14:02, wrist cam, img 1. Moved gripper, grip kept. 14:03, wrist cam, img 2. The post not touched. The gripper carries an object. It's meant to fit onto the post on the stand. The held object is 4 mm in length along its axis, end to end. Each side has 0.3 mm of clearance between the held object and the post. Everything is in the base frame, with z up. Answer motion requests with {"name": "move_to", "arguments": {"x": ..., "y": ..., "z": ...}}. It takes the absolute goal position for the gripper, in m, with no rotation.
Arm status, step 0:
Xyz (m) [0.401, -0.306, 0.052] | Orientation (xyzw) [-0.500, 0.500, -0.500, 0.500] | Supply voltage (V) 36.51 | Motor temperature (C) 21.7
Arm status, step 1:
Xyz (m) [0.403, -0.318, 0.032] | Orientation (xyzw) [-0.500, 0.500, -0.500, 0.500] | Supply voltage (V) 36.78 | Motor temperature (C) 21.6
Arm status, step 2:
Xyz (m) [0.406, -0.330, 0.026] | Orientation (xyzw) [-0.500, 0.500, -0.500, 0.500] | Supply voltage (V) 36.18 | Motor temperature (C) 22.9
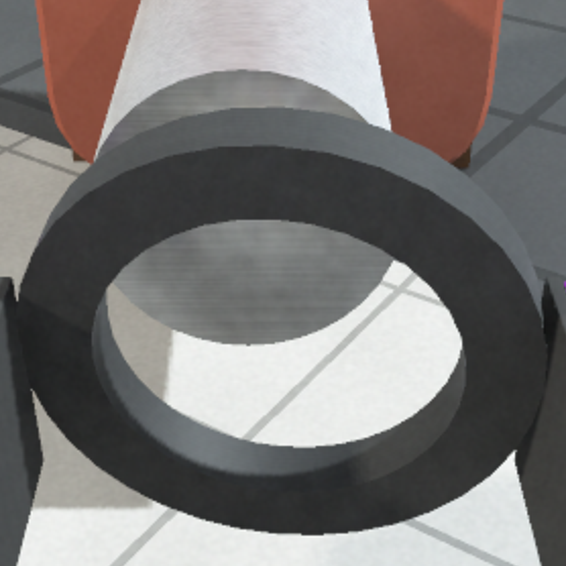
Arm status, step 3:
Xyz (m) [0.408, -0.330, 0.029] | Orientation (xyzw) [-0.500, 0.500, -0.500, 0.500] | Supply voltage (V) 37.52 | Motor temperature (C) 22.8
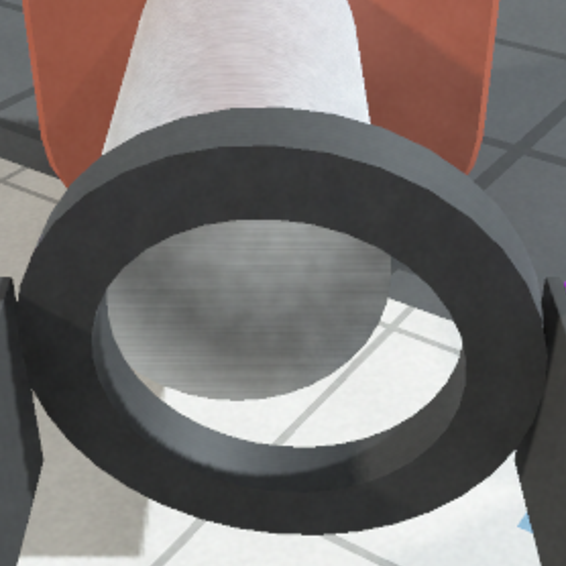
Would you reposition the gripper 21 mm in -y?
{"name": "move_to", "arguments": {"x": 0.408, "y": -0.351, "z": 0.029}}
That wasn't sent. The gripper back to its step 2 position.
{"name": "move_to", "arguments": {"x": 0.406, "y": -0.330, "z": 0.026}}
